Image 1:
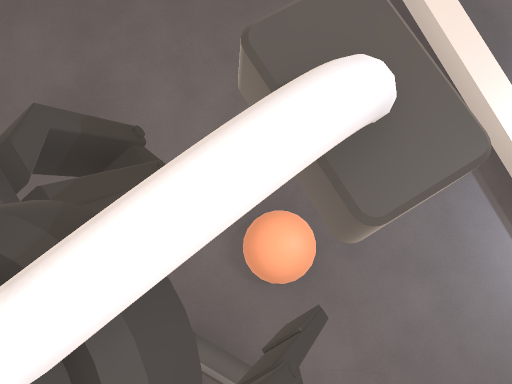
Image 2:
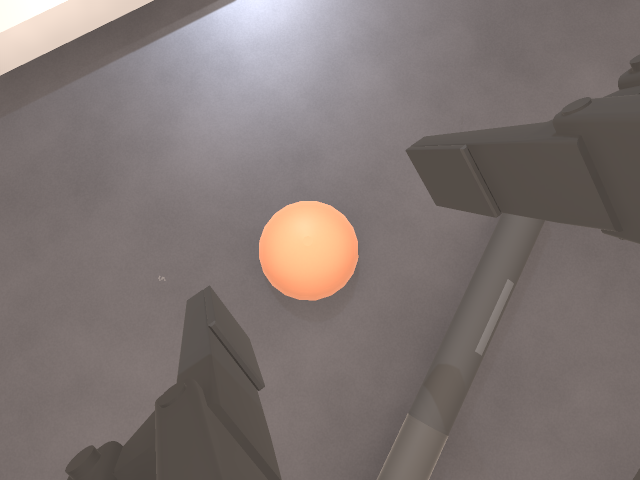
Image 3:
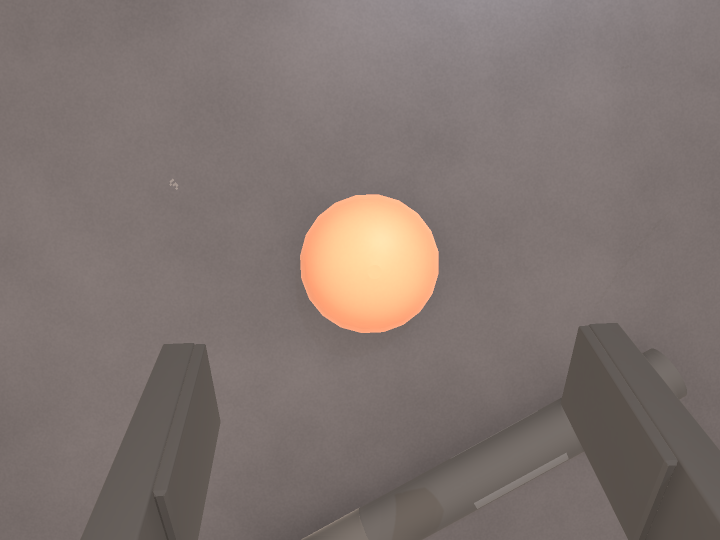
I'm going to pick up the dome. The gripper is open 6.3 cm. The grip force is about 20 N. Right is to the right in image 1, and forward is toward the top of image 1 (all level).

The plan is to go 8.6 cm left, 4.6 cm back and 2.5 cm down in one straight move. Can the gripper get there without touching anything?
Yes.
